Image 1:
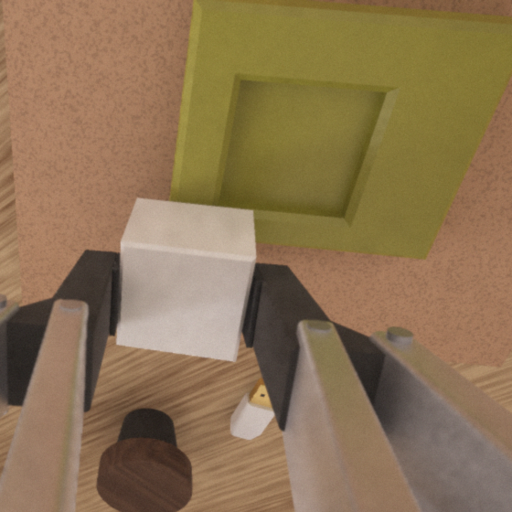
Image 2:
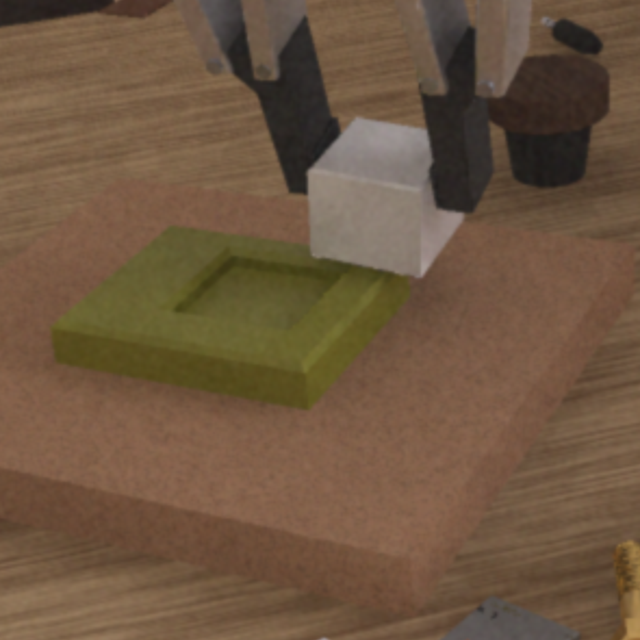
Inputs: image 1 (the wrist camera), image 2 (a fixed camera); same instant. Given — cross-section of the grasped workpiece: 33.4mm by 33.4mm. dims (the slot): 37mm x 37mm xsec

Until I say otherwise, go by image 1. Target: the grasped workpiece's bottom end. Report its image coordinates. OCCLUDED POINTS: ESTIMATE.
(188, 252)

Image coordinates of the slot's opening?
(297, 156)

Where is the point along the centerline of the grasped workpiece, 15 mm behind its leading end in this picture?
(184, 278)

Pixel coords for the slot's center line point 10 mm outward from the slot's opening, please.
(303, 172)

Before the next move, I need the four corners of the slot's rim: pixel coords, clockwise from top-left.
(241, 82), (389, 94), (345, 221), (218, 209)

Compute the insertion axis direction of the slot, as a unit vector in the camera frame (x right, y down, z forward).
[0.09, -0.58, 0.81]

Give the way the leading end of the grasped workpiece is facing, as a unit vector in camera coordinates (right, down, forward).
[0.17, -0.51, 0.84]

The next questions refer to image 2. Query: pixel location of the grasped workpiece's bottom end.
(388, 239)

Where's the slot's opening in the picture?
(257, 286)

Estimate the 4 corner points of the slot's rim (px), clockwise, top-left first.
(167, 306), (231, 249), (345, 266), (286, 326)

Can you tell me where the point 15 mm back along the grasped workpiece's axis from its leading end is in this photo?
(387, 194)

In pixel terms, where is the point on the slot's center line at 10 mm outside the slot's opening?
(254, 254)

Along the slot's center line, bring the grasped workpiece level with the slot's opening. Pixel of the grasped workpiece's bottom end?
(388, 247)

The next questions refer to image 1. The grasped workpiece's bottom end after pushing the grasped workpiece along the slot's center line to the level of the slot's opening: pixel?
(188, 248)

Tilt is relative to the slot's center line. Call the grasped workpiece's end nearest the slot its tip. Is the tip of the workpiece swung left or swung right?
It's swung right.

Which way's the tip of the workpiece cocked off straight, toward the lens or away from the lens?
Away

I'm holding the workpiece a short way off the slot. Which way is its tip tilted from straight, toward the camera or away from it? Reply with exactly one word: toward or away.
away

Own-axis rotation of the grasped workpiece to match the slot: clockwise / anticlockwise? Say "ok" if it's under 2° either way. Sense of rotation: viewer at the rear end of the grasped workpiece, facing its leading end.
ok

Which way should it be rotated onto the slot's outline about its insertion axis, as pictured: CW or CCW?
CW

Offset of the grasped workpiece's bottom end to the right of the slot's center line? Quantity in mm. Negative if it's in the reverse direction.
-34.5

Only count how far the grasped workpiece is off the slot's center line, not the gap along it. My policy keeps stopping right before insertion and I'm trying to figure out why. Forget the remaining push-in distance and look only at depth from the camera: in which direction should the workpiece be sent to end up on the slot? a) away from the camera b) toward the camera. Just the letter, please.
b

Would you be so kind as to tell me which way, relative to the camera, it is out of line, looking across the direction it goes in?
Away from the camera

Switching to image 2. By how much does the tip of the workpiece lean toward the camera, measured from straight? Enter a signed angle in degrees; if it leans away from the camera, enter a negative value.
-5.7°

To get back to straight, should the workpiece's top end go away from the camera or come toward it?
Away

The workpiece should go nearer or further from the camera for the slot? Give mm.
Nearer, 17.2 mm.

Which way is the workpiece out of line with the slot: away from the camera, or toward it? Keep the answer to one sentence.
It is out of line away from the camera.
